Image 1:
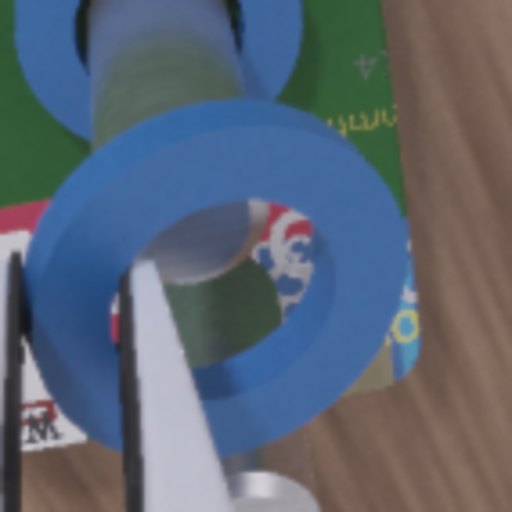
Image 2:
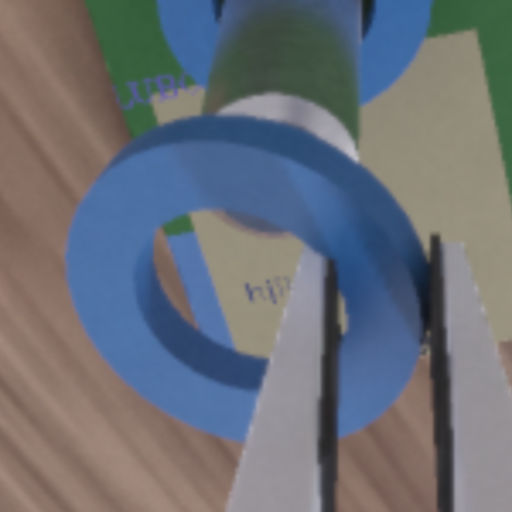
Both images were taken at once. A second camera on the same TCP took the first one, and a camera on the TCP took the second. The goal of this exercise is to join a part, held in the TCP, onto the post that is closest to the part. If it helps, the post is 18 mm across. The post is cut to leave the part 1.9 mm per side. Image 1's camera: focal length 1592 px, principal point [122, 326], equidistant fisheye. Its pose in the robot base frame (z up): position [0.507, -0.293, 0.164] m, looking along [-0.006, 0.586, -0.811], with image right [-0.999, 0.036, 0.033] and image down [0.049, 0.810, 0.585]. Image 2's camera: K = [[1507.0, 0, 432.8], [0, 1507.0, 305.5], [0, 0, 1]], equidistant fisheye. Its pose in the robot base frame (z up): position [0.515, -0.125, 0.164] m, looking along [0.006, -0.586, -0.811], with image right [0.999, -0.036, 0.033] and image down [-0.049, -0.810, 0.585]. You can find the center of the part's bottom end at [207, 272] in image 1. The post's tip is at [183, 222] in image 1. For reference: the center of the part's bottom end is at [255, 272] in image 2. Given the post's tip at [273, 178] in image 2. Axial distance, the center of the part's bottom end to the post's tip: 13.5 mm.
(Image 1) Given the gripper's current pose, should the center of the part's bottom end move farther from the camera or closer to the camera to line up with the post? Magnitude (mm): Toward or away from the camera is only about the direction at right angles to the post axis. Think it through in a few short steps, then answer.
Image 1: leading end at [207, 272], post at [183, 222]
Image 2: leading end at [255, 272], post at [273, 178]
Let g be the gap along the axis, d the offset away from image 1's camera, and s the offset to the right in image 1
s ≈ 1.7 mm
In image 1 it looks 5.0 mm out along the axis: 0.53 g + 0.85 d - 0.01 s = 5.0
In image 2 it looks 9.5 mm out along the axis: 0.52 g - 0.82 d + 0.24 s = 9.5
Solving: g = 13.5 mm, d = -2.5 mm
=> 2.5 mm farther
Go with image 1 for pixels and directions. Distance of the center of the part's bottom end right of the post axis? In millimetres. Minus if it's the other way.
1.7
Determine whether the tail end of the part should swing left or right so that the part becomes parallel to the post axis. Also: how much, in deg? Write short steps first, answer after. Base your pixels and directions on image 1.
Leading end at [207, 272]
10 mm back along its center line: [242, 331]
If it were straight, that would be at [215, 335]
The difference has a component of 27.3 px right
At about 11.24 px/mm, that's 27.3 / 11.24 = 2.4 mm
Its tail end leans asin(2.4 / 10) = 14° that way, so its leading end points left
=> 14° left
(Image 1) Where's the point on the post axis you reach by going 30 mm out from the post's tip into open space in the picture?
[205, 406]
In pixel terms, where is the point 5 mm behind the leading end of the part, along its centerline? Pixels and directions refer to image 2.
[239, 301]
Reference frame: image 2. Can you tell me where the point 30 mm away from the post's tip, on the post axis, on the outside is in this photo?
[255, 350]
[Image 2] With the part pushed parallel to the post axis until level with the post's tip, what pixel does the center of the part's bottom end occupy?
[263, 200]
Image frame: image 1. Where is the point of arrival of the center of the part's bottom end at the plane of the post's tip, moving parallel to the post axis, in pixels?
[196, 198]
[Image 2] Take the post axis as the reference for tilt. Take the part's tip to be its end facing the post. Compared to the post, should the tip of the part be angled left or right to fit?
Left.
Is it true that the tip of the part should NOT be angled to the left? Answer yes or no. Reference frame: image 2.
no
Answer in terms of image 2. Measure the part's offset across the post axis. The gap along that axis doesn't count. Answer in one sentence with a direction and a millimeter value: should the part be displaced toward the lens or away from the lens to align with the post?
It should be displaced 3.0 mm toward the lens.
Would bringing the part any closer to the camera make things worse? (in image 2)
No
